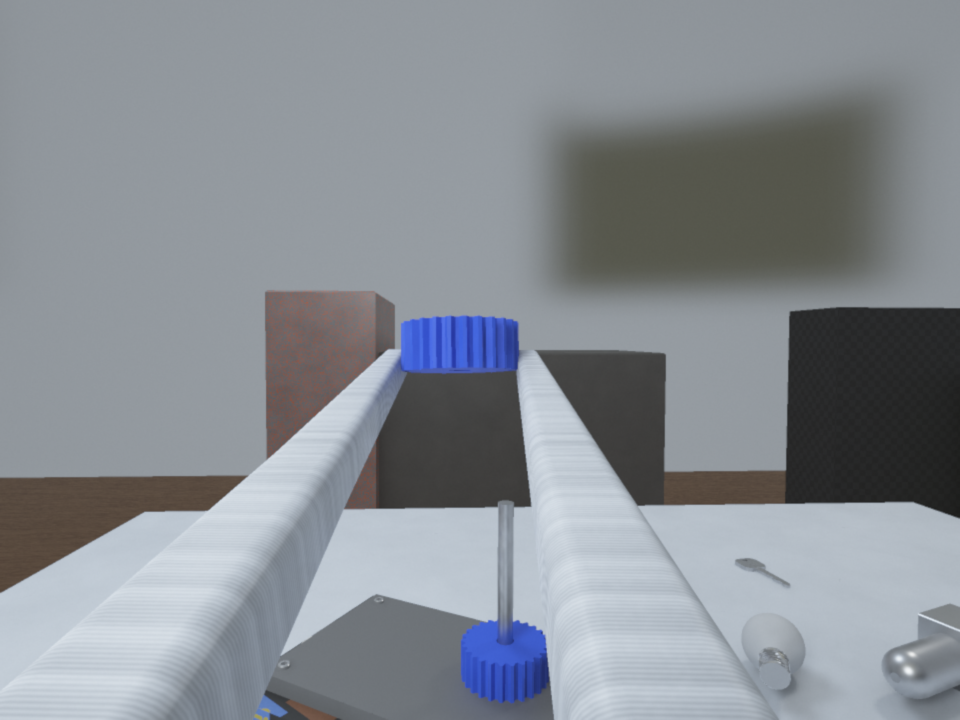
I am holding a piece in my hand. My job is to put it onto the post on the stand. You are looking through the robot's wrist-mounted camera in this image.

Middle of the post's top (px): (505, 502)
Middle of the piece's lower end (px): (460, 370)
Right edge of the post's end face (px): (513, 502)
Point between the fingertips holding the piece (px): (461, 361)
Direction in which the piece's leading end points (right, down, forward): [0.02, 1.00, -0.07]
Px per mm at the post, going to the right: 3.1
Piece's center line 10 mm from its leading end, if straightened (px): (460, 329)
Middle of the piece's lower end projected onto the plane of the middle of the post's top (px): (460, 552)

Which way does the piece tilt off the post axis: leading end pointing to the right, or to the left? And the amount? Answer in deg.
Right, 1°

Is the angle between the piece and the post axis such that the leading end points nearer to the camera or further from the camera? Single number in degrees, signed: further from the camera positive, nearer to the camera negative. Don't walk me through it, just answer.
-6

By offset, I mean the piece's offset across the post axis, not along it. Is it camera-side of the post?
Yes.

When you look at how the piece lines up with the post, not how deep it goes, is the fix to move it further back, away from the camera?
Yes
